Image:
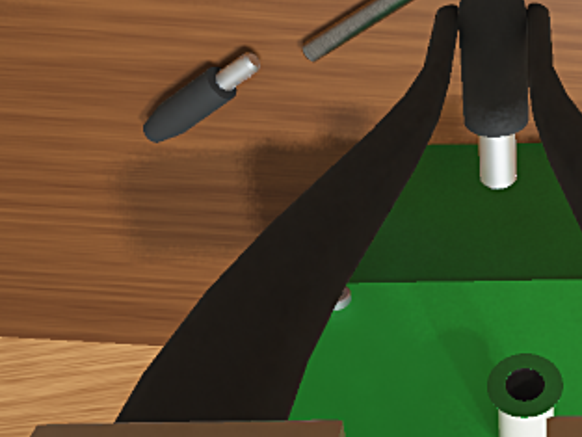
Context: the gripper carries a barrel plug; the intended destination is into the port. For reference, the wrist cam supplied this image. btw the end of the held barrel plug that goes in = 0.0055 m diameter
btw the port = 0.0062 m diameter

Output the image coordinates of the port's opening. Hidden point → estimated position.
[525, 384]
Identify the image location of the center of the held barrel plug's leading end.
[498, 181]
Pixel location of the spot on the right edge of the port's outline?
[544, 383]
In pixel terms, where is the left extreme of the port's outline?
[505, 385]
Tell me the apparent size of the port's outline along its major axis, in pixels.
39 px
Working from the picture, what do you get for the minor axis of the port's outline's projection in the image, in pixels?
33 px
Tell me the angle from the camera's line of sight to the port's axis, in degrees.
41.0°
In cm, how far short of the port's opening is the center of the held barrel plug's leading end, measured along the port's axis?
3.27 cm
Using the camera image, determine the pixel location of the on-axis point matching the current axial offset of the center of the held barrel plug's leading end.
[520, 215]
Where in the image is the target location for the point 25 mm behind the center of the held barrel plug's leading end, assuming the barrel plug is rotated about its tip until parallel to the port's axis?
[493, 33]
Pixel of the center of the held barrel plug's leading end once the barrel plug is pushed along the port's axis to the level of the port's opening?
[504, 343]
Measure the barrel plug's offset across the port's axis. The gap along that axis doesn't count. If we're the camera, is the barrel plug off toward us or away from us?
away from us
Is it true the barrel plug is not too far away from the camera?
No
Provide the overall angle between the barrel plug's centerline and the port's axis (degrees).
0.0°
